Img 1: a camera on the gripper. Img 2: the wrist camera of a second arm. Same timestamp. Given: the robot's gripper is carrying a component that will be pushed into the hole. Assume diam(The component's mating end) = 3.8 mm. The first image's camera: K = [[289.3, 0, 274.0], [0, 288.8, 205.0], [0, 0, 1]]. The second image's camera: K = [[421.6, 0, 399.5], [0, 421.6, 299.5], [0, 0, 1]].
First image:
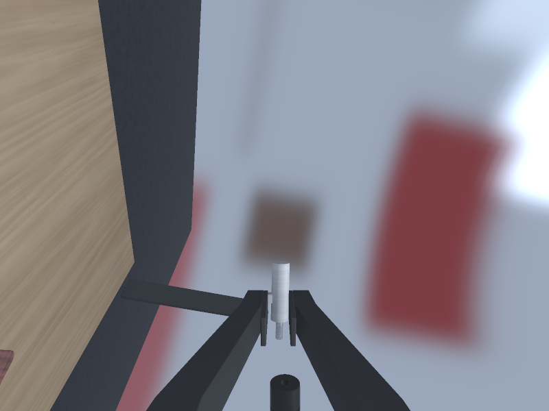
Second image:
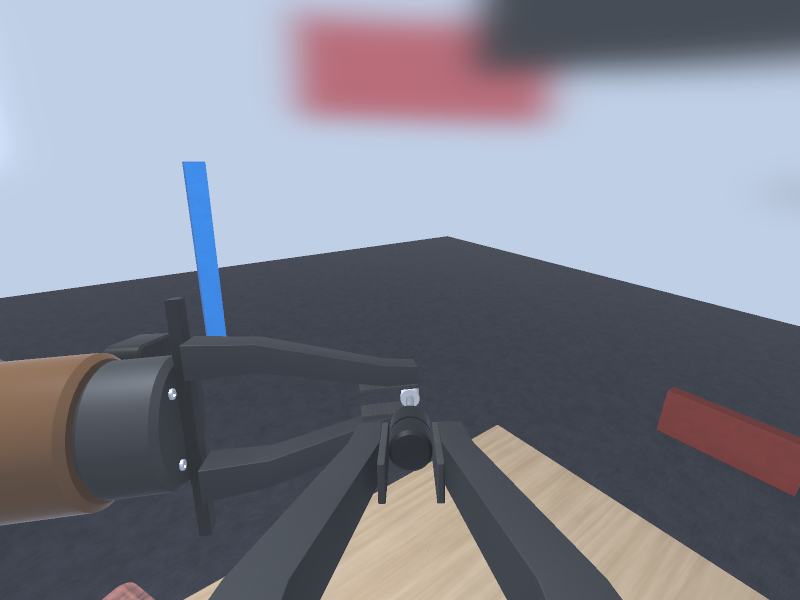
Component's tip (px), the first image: (279, 338)
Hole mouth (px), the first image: (284, 382)
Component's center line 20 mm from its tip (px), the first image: (279, 300)
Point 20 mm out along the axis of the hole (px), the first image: (284, 344)
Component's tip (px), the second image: (410, 407)
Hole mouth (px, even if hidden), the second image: (410, 423)
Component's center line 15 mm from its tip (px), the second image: (409, 395)
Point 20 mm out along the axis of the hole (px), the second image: (409, 404)
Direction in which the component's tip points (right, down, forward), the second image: [-0.02, 0.18, -0.98]
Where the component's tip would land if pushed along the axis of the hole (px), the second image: (410, 430)
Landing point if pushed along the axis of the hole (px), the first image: (279, 382)

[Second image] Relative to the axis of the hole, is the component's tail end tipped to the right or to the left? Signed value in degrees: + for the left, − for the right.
0.0

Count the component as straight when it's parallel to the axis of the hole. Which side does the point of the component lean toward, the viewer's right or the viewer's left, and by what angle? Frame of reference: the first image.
The viewer's left, 1.8°
